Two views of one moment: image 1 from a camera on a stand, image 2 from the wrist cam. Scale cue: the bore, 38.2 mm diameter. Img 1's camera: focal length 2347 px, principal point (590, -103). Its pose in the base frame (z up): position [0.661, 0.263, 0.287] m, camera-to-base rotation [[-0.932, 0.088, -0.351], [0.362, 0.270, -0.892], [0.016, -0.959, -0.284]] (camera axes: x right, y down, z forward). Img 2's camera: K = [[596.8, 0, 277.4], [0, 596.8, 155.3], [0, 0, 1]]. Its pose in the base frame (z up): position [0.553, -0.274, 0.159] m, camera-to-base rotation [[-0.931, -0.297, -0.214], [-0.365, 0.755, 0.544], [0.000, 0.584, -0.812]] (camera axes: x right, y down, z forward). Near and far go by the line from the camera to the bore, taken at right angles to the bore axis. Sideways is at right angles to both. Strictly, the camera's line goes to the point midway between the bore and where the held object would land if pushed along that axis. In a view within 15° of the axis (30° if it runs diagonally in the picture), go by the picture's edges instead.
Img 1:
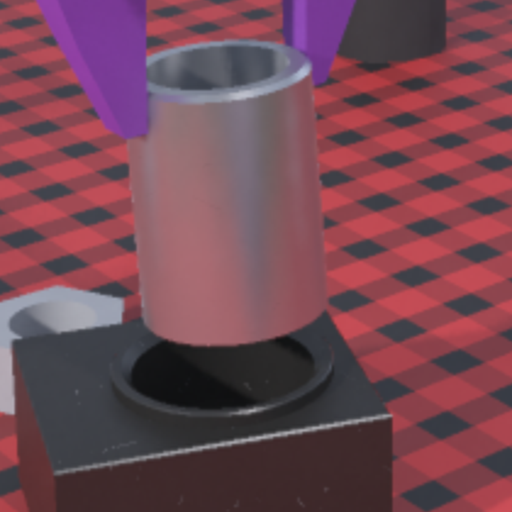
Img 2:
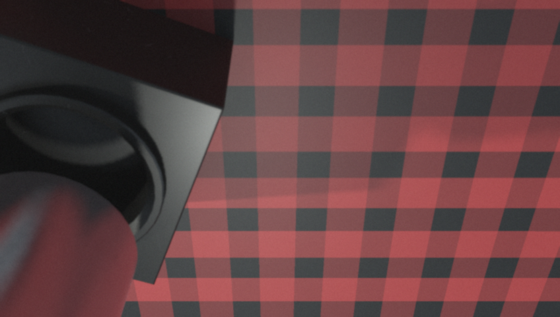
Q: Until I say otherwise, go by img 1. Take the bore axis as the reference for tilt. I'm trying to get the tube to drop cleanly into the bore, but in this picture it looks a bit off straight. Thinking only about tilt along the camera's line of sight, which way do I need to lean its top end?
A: Toward the camera

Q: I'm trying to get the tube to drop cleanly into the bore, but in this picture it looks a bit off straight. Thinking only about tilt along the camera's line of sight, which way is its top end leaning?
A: Away from the camera

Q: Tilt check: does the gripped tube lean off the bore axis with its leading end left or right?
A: Right

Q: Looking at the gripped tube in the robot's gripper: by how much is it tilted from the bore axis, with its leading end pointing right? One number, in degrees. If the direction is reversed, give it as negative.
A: 3

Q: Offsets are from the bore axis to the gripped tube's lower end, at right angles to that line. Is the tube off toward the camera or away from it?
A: toward
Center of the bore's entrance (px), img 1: (222, 359)
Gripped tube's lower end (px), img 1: (236, 306)
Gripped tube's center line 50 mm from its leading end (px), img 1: (217, 75)
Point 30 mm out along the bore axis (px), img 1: (218, 228)
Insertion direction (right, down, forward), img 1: [-0.02, 0.96, 0.28]
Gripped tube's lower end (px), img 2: (47, 246)
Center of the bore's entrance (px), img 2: (61, 184)
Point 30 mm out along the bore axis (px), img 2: (13, 285)
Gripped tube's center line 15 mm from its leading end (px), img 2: (20, 298)
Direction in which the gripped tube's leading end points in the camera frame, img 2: [0.01, -0.52, 0.85]
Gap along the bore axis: 14 mm
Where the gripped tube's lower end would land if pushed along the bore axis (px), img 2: (66, 202)
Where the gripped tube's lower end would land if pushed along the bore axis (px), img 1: (238, 368)

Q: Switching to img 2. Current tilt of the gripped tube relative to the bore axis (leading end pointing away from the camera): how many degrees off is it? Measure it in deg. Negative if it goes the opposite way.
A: 3

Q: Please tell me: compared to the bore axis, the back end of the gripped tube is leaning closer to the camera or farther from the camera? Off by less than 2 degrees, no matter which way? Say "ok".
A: Closer
